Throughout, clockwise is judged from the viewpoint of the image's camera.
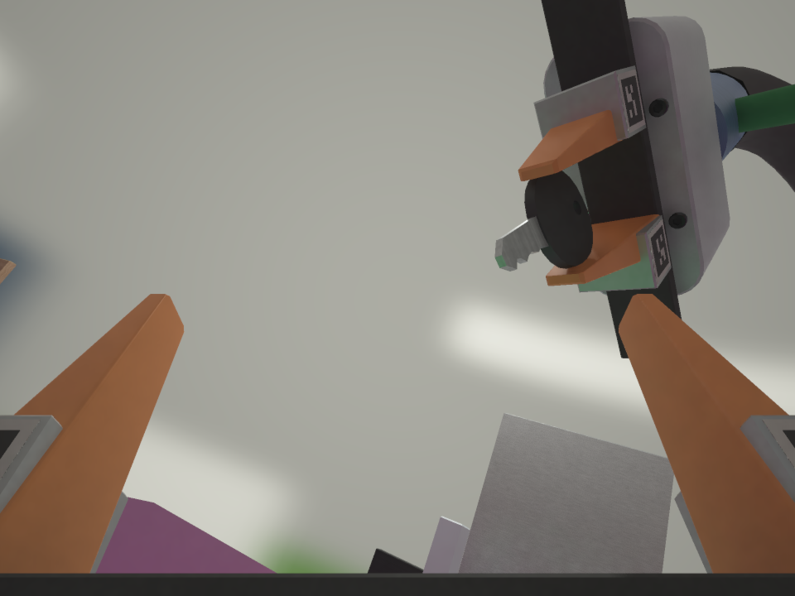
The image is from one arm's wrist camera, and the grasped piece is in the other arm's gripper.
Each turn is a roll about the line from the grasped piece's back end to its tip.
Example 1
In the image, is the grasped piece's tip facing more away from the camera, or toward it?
Toward
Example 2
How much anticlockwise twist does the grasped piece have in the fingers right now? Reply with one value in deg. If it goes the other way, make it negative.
10
